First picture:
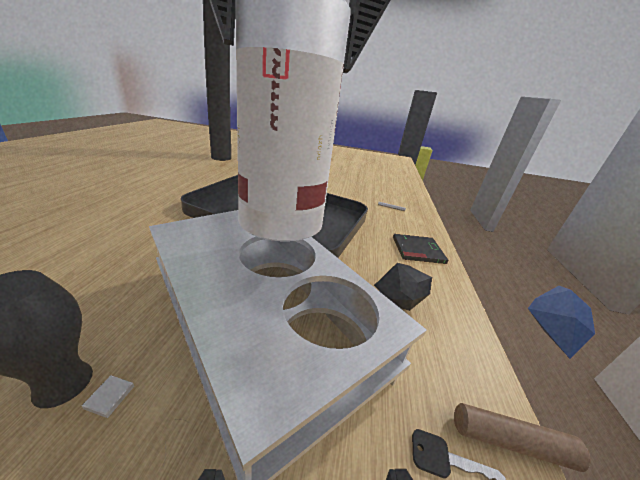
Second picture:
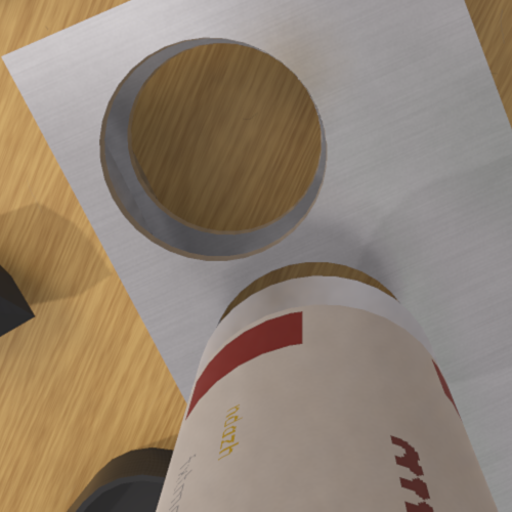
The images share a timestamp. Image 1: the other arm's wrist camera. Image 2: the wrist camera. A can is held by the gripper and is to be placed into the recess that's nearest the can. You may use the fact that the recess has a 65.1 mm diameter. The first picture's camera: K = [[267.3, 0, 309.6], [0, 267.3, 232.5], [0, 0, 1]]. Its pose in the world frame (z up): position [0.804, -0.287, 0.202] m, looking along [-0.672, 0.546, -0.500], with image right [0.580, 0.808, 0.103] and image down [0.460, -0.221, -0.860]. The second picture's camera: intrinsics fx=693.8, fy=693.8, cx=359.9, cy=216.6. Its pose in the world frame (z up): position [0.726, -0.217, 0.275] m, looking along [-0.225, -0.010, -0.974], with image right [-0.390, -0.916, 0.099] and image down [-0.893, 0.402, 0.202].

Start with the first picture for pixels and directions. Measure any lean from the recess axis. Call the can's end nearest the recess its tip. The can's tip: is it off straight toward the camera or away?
Toward, by 4°.
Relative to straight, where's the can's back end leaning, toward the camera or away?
It's leaning away from the camera.
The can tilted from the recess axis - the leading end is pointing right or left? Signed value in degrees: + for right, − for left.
0
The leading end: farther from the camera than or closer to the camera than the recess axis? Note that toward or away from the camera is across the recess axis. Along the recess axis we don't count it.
closer
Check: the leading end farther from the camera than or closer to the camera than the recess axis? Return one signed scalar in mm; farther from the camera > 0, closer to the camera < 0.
-7.7
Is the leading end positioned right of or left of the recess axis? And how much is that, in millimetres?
right, 1.2 mm
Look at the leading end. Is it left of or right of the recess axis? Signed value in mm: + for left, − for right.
-1.2
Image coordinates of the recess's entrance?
(278, 252)
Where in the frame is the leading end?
(281, 223)
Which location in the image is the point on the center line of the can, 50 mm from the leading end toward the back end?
(285, 157)
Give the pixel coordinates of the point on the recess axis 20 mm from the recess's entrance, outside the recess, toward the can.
(279, 232)
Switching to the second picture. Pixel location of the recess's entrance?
(315, 361)
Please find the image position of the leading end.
(318, 384)
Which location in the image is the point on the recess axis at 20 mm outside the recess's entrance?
(317, 390)
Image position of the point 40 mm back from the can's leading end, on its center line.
(323, 481)
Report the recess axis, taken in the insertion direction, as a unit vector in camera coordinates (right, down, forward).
[-0.10, -0.20, 0.97]
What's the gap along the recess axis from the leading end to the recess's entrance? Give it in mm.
32.8 mm
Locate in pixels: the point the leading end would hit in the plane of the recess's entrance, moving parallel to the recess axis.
(314, 338)
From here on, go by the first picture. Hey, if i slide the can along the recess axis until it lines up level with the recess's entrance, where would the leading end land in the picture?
(279, 257)
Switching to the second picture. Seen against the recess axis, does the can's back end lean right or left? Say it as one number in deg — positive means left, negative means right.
1
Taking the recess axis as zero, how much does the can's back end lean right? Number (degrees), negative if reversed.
-1
